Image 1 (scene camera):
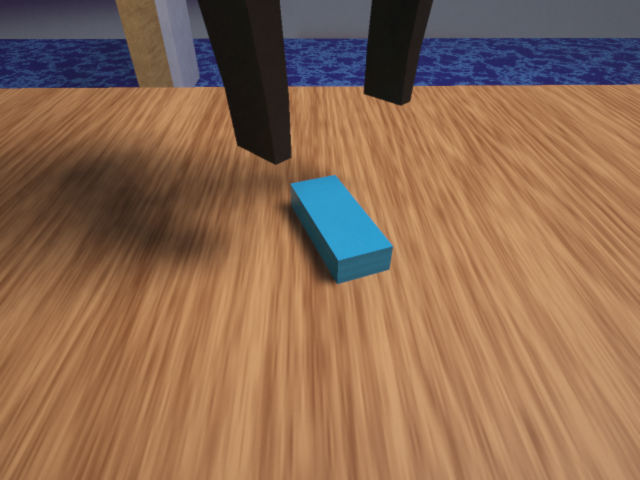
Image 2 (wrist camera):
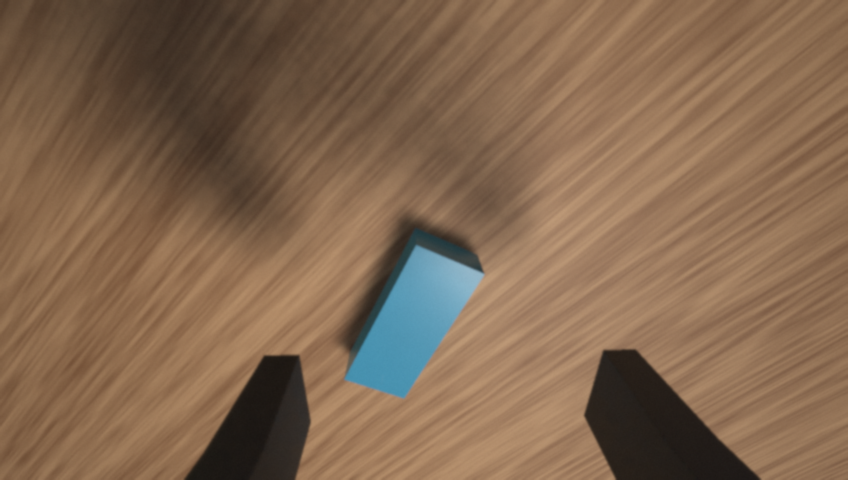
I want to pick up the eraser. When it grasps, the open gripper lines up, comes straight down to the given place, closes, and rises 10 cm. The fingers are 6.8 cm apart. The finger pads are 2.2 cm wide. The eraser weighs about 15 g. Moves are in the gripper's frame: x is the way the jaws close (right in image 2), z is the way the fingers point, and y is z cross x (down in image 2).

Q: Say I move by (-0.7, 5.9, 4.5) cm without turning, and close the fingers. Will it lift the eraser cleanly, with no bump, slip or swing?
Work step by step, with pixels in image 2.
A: Open fingertips: (334, 405) and (497, 402)
Their height above the table: 0.3 cm
Way in: clear.
Between the pads: nothing. They close 0.4 cm to the side of it.
Answer: No

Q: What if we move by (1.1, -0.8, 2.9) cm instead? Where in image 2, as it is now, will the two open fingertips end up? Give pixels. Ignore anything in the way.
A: (364, 291) and (589, 289)

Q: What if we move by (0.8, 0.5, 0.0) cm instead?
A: (342, 403) and (621, 397)
